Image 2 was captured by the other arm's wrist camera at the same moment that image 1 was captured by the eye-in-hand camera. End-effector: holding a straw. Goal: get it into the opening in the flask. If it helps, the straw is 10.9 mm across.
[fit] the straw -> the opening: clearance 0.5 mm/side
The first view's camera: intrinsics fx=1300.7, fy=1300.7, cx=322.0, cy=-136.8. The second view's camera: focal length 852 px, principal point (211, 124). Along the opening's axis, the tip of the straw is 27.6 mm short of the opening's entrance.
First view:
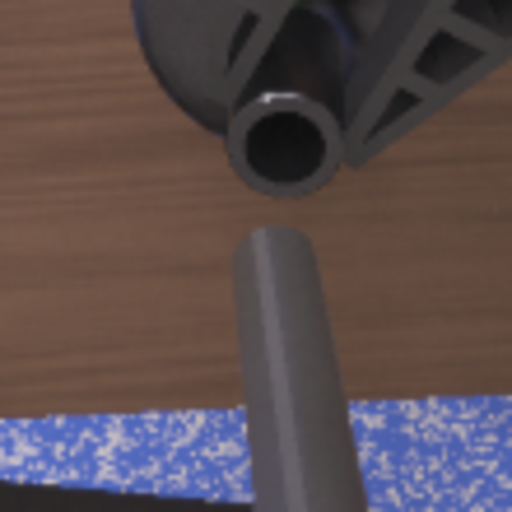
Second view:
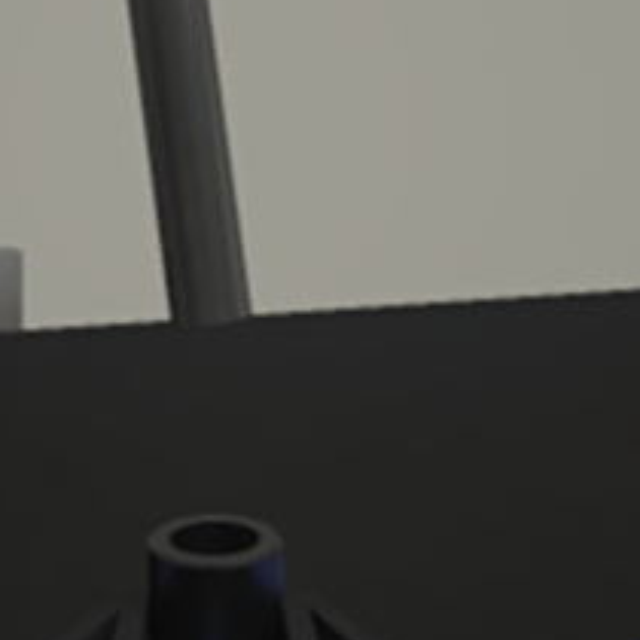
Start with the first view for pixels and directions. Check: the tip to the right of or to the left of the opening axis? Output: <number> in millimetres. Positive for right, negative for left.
+0.1

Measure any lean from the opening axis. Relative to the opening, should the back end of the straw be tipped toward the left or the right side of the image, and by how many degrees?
Toward the left side, 8.4 degrees

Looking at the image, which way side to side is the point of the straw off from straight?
Left
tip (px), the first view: (274, 263)
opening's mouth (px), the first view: (284, 147)
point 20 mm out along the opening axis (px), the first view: (277, 225)
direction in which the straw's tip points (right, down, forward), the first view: [-0.13, -0.30, 0.95]
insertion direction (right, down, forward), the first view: [0.02, -0.30, 0.95]
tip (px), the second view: (211, 316)
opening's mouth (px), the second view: (214, 537)
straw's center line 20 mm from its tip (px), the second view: (190, 165)
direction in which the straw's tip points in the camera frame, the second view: [0.14, 0.99, -0.04]
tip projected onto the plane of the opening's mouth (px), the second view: (212, 536)
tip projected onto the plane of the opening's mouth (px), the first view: (284, 150)
